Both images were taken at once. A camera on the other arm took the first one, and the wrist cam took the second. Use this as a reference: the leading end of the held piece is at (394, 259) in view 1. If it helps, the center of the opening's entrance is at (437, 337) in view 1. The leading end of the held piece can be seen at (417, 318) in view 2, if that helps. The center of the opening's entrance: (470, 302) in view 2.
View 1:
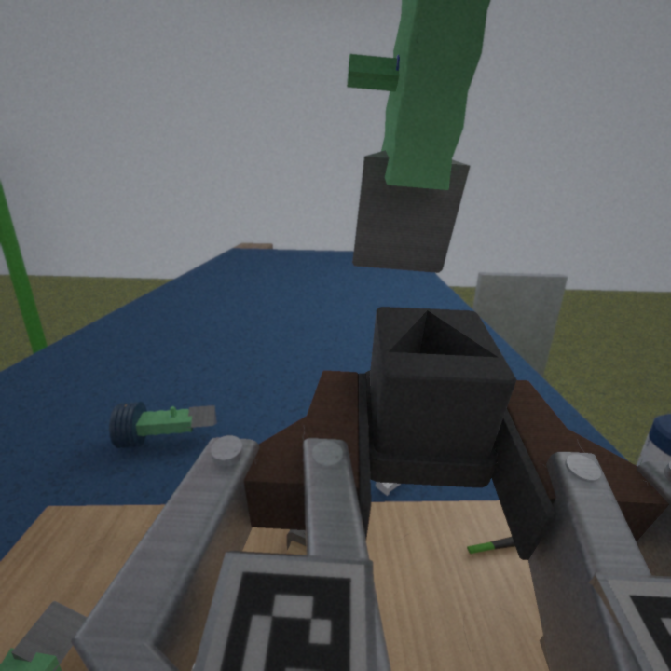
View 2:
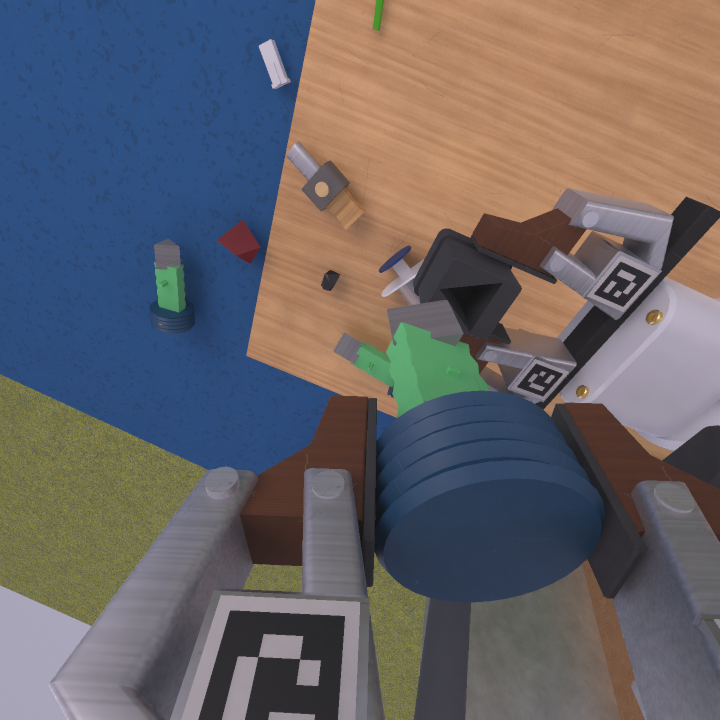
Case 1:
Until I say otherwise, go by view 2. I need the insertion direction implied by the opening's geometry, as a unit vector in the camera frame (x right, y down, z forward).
[0.05, -0.57, 0.82]

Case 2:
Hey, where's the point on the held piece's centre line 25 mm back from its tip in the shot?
(433, 367)

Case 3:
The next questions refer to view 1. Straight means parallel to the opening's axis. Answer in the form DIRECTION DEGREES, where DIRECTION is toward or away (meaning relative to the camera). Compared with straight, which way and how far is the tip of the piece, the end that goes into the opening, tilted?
away 3.5

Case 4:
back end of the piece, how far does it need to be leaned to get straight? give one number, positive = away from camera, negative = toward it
+3.5°

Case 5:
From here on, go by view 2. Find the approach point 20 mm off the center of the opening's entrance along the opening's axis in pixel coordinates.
(483, 335)

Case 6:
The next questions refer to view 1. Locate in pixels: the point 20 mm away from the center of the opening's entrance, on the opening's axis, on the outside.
(459, 228)

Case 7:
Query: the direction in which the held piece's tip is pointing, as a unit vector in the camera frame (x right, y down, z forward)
[-0.08, 0.81, 0.58]

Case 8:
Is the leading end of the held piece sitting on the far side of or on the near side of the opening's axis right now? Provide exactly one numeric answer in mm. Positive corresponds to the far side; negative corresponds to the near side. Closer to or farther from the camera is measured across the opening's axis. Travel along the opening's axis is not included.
13.2

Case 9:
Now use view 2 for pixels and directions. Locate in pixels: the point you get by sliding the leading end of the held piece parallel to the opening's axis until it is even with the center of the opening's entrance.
(416, 304)

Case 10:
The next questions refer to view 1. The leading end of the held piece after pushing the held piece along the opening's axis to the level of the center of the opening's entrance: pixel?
(389, 299)

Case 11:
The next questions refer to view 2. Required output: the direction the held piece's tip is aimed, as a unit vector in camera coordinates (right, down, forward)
[-0.03, -0.56, 0.83]

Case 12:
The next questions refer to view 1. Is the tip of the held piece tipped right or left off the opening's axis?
left

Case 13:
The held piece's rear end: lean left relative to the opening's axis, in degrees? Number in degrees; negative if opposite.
-3.5
